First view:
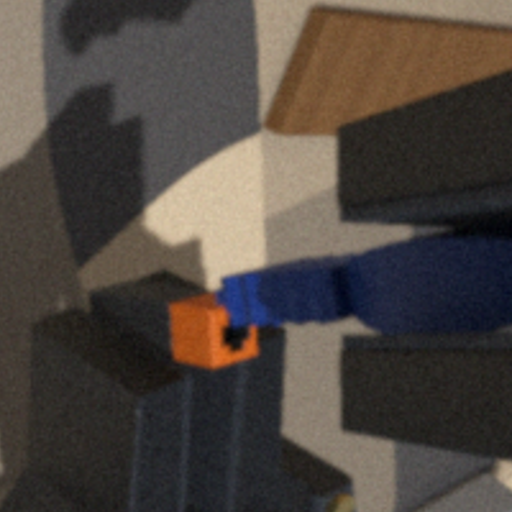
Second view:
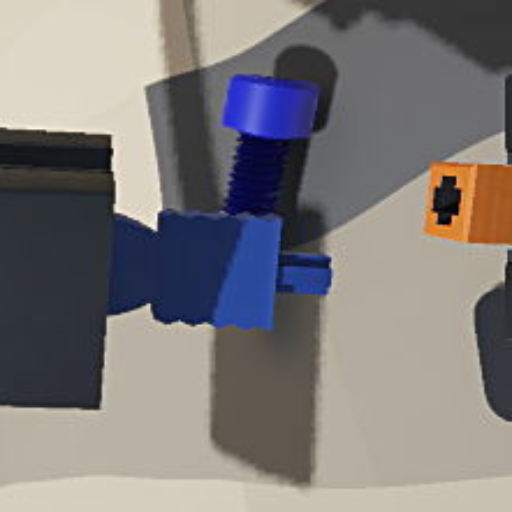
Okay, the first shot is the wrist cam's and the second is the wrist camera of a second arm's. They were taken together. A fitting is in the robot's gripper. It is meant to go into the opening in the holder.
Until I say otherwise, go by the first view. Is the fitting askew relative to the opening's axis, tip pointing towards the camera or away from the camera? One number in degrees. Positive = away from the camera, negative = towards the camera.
+3
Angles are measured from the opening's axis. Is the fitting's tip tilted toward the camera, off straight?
No.
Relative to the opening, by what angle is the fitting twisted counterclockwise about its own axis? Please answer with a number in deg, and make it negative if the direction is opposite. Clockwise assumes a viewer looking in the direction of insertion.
-1
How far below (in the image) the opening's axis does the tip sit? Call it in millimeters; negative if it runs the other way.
-4.5
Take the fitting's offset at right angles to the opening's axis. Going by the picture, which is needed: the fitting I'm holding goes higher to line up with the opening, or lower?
lower
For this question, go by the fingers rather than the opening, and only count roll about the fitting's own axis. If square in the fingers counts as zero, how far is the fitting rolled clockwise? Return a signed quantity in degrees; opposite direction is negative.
-11
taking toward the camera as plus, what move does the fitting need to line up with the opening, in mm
-11.2 mm
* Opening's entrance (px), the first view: (235, 333)
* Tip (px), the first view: (228, 294)
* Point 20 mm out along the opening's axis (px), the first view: (381, 358)
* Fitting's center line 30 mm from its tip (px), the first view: (493, 276)
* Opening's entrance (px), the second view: (446, 200)
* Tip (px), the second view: (327, 274)
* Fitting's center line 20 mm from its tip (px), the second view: (144, 264)
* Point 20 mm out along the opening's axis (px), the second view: (252, 191)
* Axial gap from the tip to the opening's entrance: 8.0 mm
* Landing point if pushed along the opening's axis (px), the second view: (396, 277)
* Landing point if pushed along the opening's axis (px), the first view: (177, 287)
